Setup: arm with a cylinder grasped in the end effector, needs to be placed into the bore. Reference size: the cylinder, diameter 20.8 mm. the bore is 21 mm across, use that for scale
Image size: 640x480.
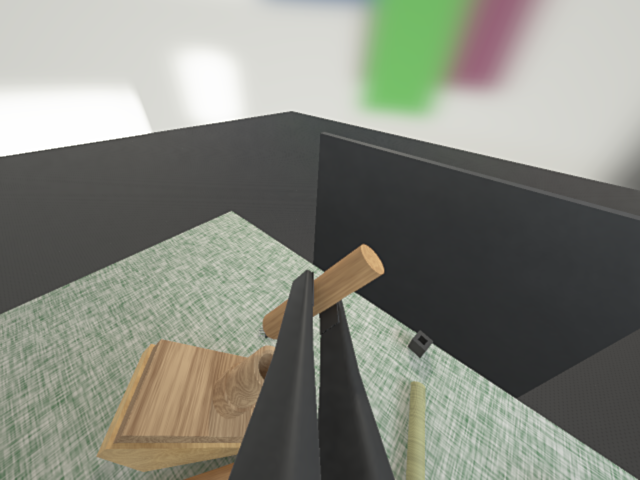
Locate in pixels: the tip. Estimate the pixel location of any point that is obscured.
x=273, y=325

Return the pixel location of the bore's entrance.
x=271, y=366

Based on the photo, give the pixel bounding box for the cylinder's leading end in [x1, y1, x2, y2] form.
[262, 313, 283, 339]

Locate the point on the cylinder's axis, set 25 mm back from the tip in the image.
x=293, y=312

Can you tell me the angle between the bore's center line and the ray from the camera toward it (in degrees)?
41

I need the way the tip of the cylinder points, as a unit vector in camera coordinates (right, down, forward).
[-0.68, 0.59, 0.43]

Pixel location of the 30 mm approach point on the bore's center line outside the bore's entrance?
x=295, y=349

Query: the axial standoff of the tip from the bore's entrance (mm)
20.4

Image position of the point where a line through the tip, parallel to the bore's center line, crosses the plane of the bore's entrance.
x=258, y=337

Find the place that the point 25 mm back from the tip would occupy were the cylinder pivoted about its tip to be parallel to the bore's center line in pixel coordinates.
x=293, y=310

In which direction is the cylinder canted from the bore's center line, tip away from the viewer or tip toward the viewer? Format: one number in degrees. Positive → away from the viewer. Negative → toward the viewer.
3

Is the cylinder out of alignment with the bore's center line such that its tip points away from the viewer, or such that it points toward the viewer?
Away

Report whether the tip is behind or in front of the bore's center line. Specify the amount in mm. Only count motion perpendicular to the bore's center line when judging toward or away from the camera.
2.2 mm behind

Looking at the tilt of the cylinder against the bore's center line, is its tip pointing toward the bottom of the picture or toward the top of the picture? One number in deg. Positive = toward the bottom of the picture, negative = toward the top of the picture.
-3

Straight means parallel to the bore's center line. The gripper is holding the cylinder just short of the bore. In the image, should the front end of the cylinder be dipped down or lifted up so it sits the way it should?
down
